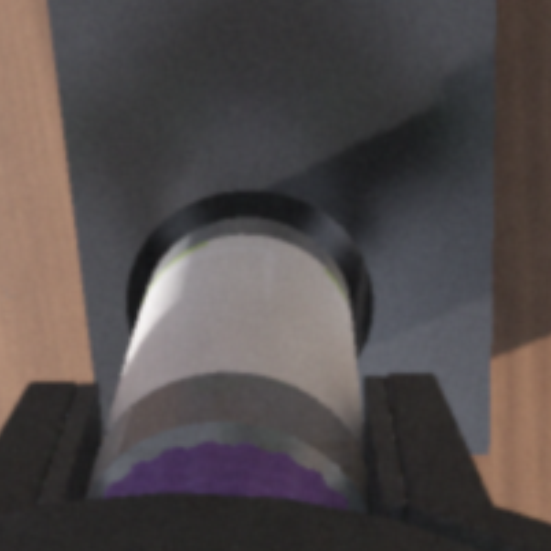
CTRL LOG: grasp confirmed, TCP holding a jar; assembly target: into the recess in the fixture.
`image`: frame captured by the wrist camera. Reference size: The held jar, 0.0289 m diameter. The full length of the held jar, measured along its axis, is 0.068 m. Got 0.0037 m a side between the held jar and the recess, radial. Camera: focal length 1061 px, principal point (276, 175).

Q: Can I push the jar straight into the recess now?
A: Yes. It's lined up and straight, so slide it straight in.
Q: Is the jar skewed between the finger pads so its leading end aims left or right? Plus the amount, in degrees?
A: 1° right
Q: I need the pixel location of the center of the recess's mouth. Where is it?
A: (249, 307)
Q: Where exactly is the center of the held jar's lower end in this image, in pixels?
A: (249, 306)
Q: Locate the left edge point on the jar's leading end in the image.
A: (163, 299)
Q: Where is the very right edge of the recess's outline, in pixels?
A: (373, 315)
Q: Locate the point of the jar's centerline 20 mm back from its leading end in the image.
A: (242, 376)
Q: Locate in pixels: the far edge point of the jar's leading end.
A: (243, 381)
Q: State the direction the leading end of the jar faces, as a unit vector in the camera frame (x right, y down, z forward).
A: [0.02, -0.32, 0.95]
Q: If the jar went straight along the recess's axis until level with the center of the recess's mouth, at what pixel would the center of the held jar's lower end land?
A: (249, 300)
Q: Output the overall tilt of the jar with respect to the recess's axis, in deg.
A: 1
